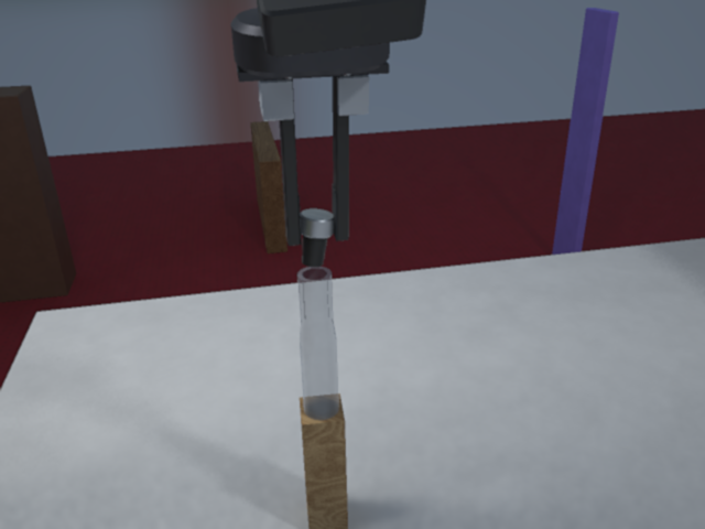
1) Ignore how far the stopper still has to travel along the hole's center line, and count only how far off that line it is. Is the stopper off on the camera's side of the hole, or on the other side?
the other side
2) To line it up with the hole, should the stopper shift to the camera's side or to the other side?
the camera's side
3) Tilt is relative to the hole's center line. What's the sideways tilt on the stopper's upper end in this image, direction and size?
Right, 8.1°
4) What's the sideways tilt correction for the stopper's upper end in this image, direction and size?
Left, 8.1°
